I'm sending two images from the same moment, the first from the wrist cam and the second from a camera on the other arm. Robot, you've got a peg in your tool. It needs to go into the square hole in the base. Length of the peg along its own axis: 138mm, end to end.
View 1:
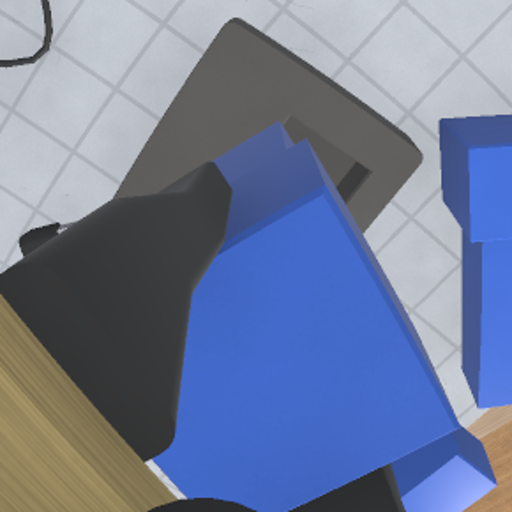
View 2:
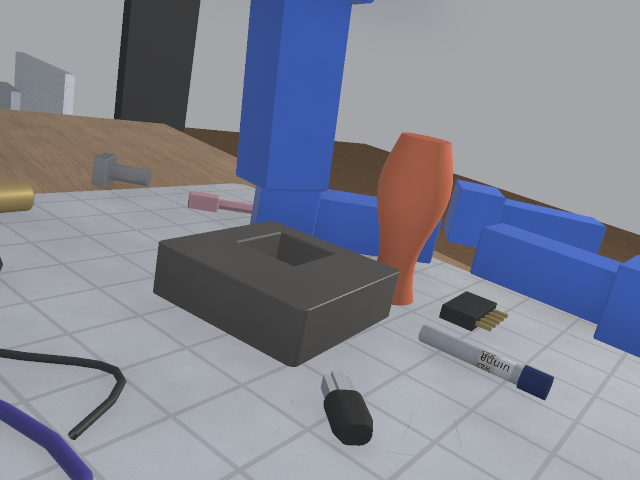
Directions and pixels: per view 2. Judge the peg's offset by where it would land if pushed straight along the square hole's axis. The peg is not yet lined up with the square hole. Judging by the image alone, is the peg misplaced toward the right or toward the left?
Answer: Toward the left
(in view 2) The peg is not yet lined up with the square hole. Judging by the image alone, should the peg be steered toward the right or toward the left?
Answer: Toward the right
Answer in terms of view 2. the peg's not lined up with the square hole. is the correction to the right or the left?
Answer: to the right
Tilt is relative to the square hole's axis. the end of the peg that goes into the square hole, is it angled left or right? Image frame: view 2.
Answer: right
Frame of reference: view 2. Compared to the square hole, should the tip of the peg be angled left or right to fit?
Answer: Left.
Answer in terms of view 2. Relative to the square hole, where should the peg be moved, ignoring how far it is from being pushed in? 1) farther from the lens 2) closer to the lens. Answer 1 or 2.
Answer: 1
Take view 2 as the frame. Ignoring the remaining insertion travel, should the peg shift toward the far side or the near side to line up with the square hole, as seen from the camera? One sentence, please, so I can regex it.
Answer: It should shift toward the far side.
